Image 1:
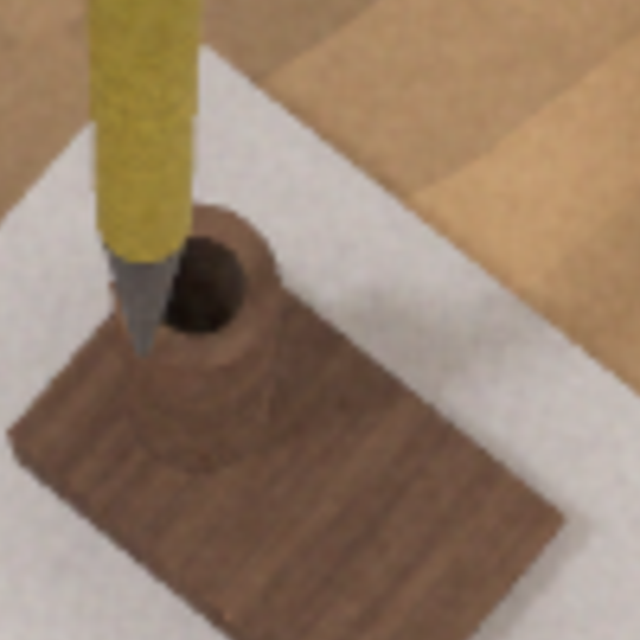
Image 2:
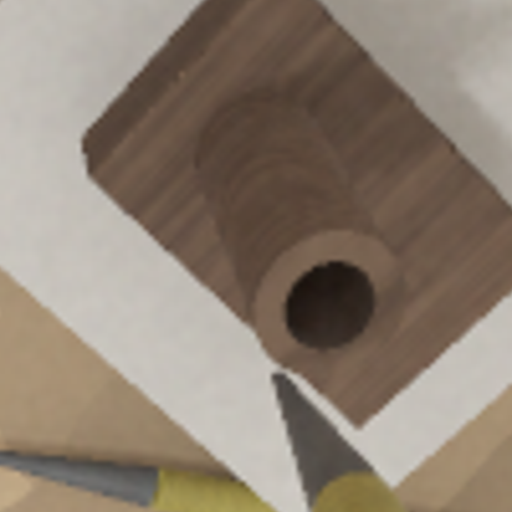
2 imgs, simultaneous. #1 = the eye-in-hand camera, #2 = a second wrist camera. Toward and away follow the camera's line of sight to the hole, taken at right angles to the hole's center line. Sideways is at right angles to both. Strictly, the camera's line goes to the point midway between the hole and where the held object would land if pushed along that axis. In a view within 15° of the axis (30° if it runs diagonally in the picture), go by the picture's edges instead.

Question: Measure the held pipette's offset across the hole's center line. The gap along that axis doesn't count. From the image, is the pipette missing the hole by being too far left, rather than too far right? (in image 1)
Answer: Yes
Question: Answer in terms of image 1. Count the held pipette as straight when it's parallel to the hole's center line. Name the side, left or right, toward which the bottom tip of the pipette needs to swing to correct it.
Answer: right
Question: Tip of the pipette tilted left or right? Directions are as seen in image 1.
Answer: Left
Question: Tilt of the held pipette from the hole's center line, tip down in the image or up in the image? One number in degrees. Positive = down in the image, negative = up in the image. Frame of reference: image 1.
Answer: +4
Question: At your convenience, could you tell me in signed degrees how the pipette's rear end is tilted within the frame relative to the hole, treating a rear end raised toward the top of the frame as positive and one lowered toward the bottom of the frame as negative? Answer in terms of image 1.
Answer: +4°
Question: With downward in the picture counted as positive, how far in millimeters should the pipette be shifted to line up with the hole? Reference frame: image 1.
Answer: -7 mm
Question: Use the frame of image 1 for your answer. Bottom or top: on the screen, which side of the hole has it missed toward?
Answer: bottom
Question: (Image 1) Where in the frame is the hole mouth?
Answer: [195, 285]
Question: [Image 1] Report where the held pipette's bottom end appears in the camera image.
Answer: [142, 349]
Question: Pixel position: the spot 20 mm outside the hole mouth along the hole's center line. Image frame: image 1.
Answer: [193, 229]
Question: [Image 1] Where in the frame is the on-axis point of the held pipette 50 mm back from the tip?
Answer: [143, 160]
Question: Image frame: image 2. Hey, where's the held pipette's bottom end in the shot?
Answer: [278, 377]
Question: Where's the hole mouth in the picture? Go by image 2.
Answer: [329, 306]
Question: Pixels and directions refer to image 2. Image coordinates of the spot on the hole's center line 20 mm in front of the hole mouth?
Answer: [365, 380]
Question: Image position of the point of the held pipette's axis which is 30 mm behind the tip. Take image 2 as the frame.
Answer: [337, 483]
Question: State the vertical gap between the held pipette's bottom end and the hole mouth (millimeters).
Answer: 3 mm
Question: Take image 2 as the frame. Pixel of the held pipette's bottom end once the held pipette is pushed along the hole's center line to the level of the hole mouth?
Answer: [274, 366]
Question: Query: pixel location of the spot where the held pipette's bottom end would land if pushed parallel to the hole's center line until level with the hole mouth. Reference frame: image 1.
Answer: [143, 356]
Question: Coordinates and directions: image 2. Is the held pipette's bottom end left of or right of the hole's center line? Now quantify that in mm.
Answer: Left, 8 mm
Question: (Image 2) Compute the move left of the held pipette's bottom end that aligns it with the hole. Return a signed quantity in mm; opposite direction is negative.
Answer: -8
